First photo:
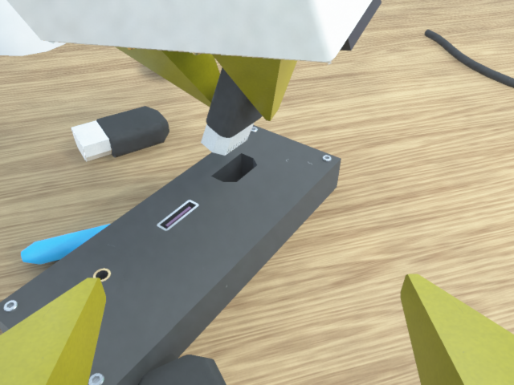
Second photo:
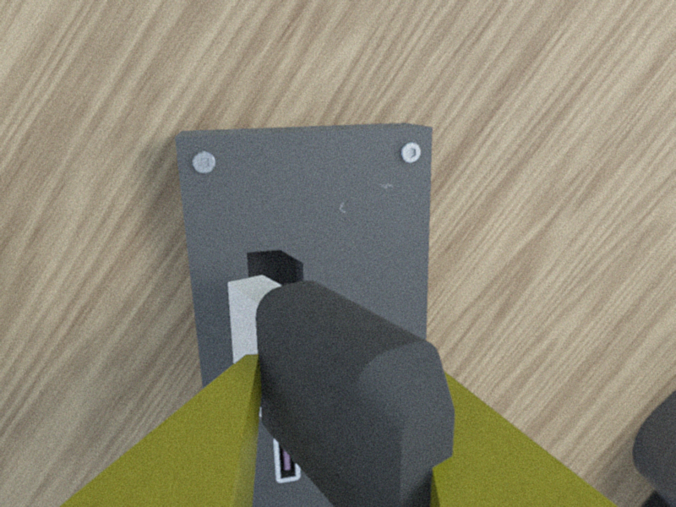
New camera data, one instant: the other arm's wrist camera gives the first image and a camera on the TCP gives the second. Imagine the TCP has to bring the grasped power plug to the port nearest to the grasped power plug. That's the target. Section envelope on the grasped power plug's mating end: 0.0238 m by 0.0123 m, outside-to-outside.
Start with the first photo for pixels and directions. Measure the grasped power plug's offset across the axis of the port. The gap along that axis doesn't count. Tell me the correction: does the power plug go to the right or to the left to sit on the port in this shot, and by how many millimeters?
To the right, 4 millimeters
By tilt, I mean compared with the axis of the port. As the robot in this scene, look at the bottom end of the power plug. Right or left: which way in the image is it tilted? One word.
left
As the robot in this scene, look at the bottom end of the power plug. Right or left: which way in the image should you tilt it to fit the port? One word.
right
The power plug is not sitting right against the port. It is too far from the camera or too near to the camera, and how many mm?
Too far from the camera, by 3 mm.
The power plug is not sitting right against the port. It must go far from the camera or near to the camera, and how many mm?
Near to the camera, by 3 mm.
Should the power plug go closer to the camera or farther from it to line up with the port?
Closer
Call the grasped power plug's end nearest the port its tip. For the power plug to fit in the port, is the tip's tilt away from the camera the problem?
Yes
